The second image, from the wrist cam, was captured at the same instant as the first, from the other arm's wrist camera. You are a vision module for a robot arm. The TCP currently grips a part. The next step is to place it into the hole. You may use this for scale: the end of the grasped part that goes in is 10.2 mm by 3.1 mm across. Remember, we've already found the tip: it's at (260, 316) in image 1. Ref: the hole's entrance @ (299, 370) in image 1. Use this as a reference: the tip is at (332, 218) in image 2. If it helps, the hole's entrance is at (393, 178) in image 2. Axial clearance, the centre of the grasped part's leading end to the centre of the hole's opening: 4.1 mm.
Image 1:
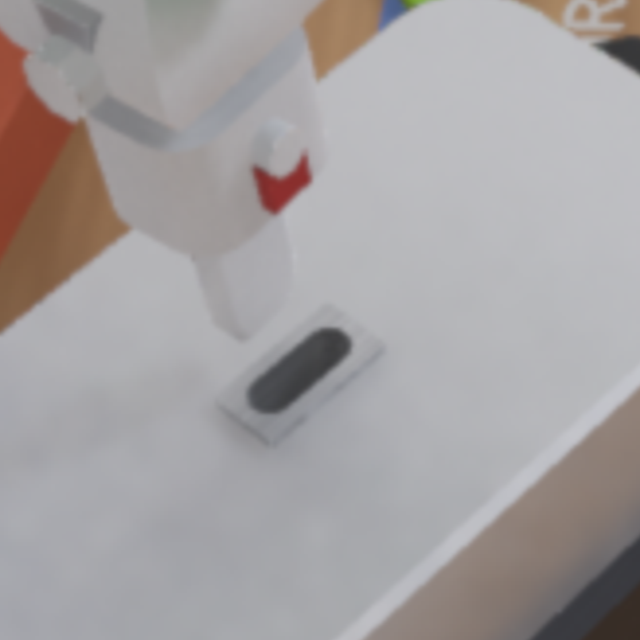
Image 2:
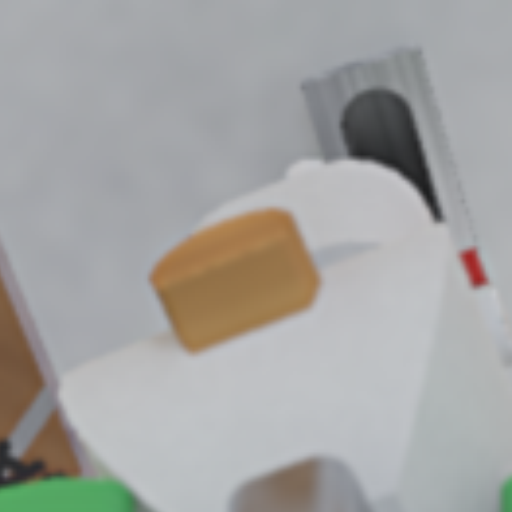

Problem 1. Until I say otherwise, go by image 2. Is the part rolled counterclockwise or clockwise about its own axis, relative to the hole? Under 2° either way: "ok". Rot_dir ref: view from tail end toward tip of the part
counterclockwise

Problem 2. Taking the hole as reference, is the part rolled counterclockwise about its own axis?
yes

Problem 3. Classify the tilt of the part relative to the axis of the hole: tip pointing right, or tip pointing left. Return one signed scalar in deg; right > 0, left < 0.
2

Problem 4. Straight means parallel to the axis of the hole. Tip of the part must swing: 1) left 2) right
1

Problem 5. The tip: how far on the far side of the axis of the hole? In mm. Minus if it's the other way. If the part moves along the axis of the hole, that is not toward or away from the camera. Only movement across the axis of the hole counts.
0.4
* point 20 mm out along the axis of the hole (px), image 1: (264, 218)
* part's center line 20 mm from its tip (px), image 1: (217, 154)
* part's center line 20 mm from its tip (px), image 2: (337, 347)
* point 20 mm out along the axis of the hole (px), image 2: (421, 293)
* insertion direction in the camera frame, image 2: [-0.04, -0.49, 0.87]
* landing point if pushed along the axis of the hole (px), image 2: (329, 197)
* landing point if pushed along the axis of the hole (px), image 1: (268, 346)

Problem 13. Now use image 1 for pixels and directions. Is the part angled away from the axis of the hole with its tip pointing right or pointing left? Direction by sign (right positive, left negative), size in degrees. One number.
1
